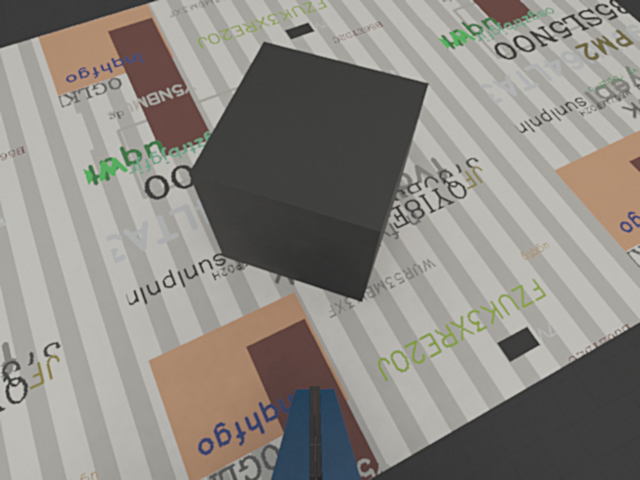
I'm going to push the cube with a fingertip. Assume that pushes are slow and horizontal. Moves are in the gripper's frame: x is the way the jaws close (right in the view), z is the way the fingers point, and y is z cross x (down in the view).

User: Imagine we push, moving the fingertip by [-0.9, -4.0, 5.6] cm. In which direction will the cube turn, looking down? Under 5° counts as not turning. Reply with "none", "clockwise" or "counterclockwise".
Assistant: clockwise

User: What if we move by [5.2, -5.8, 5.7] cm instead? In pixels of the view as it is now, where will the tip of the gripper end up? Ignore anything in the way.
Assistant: [476, 126]

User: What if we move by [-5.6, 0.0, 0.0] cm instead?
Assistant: [100, 409]
